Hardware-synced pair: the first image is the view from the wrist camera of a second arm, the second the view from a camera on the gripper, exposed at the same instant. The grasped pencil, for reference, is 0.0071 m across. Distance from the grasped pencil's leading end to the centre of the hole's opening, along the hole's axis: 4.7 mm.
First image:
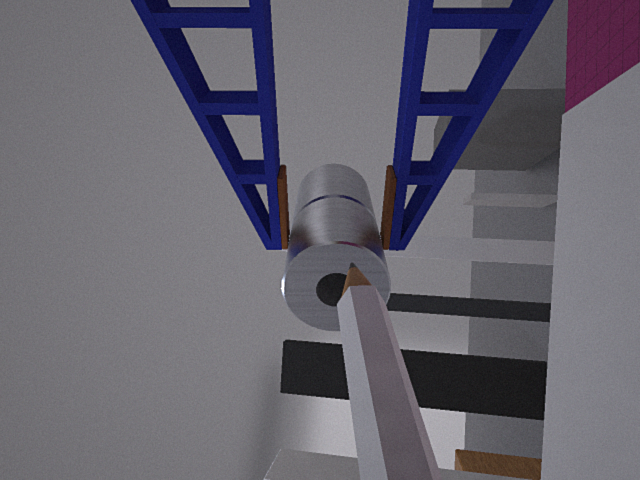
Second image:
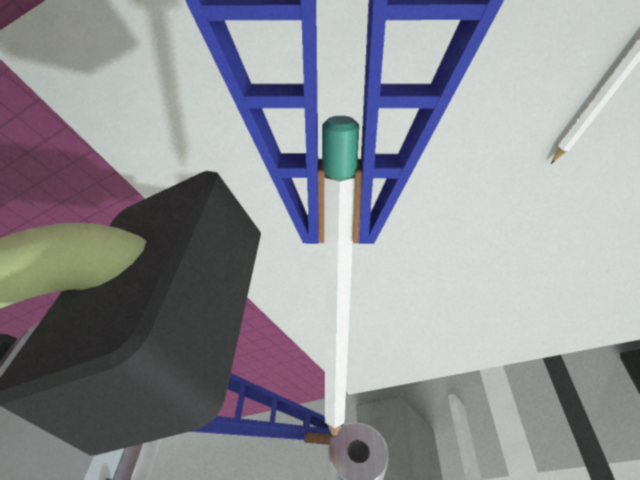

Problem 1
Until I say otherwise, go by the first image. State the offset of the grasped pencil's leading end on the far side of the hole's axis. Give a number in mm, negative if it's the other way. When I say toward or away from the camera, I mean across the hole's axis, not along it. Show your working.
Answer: The first image: leading end at (352, 264), hole at (336, 290)
The second image: leading end at (334, 437), hole at (358, 451)
Let g be the gap along the axis, d the offset away from the first image's camera, and s the offset to the right in the first image
s ≈ 3.1 mm
In the first image it looks -4.4 mm out along the axis: 0.57 g + 0.82 d - 0.03 s = -4.4
In the second image it looks -9.1 mm across the axis (right is positive): 0.94 d - 0.33 s = -9.1
Solving: g = 4.8 mm, d = -8.6 mm
Answer: -8.6
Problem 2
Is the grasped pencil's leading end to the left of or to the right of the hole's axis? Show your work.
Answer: Leading end at (352, 264), hole at (336, 290)
Gap along the axis ≈ 4.7 mm
Pushed straight in, it lands at (350, 250)
Its miss has a component of 16.8 px to the right
Scale that way ≈ 5.37 px/mm
Offset = 16.8 / 5.37 = 3.1 mm
Answer: right
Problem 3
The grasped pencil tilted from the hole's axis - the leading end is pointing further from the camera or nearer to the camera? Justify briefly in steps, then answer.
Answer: Leading end at (352, 264)
30 mm back along its center line: (383, 400)
If it were straight, that would be at (366, 410)
The difference has a component of 8.2 px nearer to the camera
At about 6.51 px/mm, that's 8.2 / 6.51 = 1.3 mm
Its tail end leans asin(1.3 / 30) = 2° that way, so its leading end points further from the camera
Answer: further
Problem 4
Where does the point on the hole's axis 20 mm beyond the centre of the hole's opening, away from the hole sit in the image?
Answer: (339, 367)
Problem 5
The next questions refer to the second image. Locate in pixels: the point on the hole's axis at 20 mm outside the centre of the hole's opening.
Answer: (364, 422)
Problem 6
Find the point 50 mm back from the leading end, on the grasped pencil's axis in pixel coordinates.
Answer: (336, 339)
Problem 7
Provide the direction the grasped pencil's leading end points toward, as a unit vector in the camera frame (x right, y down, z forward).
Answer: [0.00, 0.81, 0.59]
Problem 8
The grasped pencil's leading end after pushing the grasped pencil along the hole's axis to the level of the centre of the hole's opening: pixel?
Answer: (333, 443)
